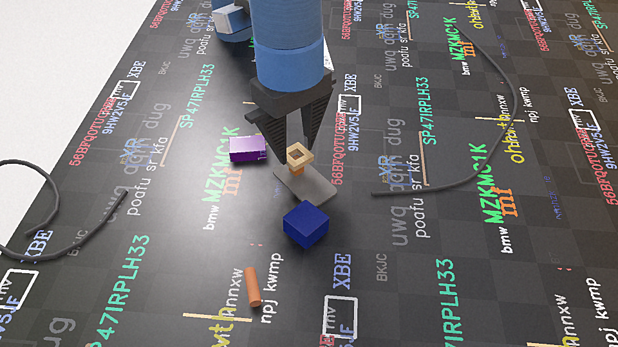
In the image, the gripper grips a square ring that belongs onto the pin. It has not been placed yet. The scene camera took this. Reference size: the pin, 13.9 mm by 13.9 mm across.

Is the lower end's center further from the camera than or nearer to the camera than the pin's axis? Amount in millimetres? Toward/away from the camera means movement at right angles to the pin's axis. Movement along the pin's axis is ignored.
0.2 mm further
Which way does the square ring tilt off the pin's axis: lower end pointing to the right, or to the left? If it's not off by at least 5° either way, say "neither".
neither
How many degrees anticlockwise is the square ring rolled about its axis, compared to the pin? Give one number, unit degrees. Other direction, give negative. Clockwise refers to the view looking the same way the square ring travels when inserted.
0
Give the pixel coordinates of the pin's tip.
[296, 159]
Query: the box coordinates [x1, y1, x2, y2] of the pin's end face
[290, 154, 302, 163]
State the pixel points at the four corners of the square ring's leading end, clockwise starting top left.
[278, 157], [298, 146], [314, 160], [294, 172]
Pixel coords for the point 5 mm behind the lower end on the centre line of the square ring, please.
[296, 156]
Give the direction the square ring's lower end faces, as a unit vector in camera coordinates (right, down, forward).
[-0.01, 0.68, 0.73]
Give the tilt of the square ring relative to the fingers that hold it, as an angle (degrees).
5
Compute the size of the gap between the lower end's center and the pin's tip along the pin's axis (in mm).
0.1
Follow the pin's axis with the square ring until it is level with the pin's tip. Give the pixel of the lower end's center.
[296, 158]
